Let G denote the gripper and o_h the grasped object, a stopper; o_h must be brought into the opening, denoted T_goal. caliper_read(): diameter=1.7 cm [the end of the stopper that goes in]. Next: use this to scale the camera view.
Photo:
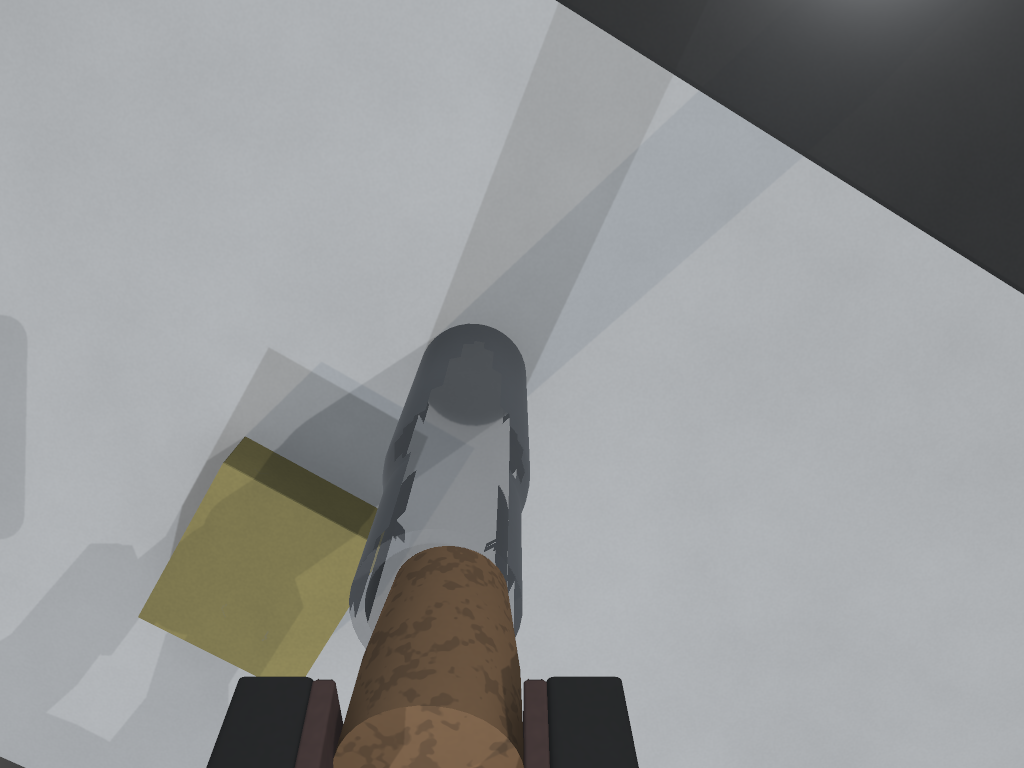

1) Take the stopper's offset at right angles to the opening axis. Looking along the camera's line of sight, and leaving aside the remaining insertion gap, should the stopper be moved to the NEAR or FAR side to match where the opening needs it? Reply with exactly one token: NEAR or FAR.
FAR

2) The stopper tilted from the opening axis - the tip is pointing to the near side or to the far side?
near side

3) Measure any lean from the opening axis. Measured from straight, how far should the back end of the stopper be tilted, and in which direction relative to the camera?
8°, toward the camera

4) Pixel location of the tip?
[450, 593]

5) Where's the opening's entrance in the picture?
[435, 607]

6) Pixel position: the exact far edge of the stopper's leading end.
[443, 637]

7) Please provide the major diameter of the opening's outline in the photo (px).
142

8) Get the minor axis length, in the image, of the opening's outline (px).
124

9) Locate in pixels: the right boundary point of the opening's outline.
[506, 617]

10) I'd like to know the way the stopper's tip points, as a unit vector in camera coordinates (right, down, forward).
[0.01, -0.43, 0.90]

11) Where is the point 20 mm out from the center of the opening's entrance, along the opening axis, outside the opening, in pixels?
[419, 711]

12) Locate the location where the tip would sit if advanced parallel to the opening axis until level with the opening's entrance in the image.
[451, 582]
